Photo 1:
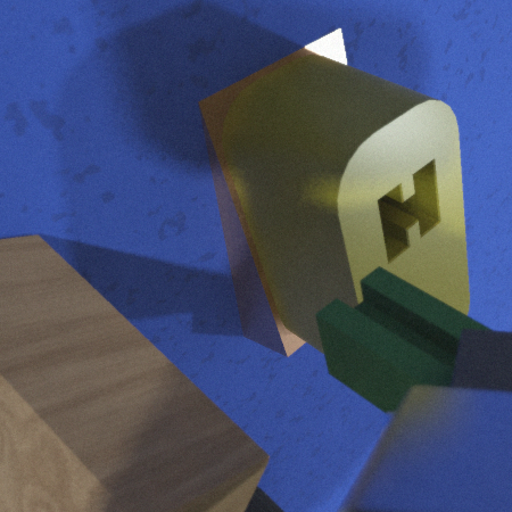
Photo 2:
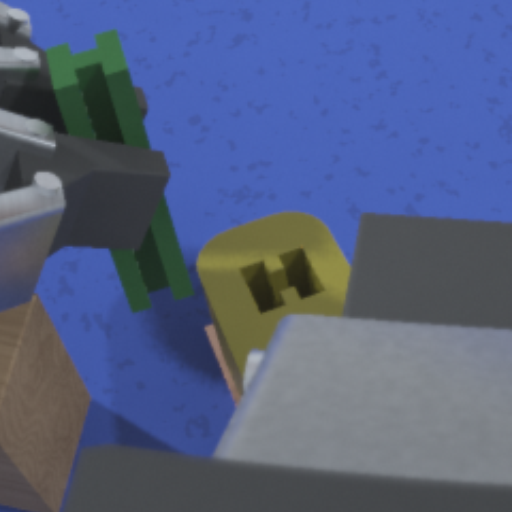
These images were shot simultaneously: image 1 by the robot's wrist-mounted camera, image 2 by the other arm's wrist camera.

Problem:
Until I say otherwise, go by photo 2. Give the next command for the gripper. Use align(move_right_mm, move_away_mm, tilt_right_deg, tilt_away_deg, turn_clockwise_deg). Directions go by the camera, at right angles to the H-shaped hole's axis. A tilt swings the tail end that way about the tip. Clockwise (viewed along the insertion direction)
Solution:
align(26.3, 2.2, 0, 0, -3)
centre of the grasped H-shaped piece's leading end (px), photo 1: (353, 320)
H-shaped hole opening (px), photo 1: (411, 211)
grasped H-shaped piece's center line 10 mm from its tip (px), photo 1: (399, 348)
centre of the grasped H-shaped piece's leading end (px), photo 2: (156, 282)
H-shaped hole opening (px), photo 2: (281, 278)
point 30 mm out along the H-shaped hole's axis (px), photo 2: (259, 180)
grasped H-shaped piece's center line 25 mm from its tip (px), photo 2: (129, 197)
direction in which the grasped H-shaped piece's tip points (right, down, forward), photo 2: [0.10, 0.80, 0.59]
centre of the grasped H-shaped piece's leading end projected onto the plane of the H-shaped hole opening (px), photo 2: (168, 316)
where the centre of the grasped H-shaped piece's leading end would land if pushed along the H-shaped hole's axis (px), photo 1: (306, 290)
